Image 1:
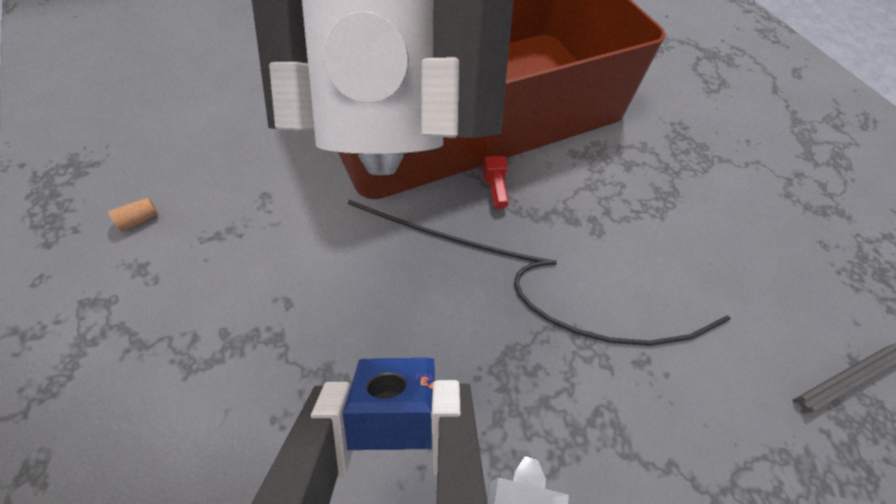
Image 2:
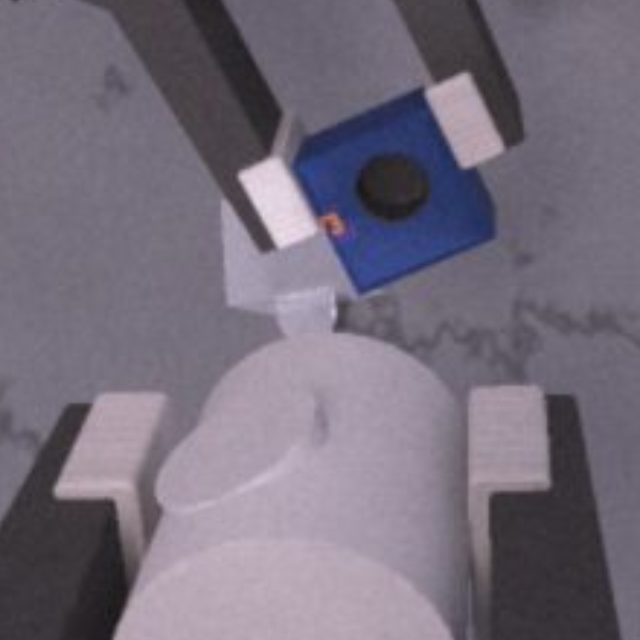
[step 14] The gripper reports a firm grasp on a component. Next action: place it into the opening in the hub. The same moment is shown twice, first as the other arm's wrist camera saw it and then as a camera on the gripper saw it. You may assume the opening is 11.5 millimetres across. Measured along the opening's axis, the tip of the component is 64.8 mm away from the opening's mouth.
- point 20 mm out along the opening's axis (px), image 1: [381, 328]

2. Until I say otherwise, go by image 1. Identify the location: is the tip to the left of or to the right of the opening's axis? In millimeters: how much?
right, 3.2 mm
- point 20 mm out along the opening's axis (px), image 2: [383, 238]
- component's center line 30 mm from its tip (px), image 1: [376, 42]
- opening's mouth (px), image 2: [392, 188]
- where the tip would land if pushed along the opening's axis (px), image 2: [382, 206]
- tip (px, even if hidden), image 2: [341, 421]
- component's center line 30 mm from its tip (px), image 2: [304, 601]
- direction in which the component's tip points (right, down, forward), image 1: [-0.01, 0.93, 0.36]

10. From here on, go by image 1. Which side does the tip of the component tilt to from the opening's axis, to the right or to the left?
left

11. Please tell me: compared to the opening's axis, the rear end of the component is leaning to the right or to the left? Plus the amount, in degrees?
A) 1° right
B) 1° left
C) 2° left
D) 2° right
D
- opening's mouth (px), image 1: [386, 385]
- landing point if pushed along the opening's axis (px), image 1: [396, 380]
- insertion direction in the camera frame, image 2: [0.00, -0.25, 0.97]

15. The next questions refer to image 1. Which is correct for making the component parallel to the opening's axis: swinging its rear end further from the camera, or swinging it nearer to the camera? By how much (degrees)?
nearer, 1°
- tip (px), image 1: [381, 172]

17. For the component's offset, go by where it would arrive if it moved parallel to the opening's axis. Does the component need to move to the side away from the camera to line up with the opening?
No

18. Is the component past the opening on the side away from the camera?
Yes
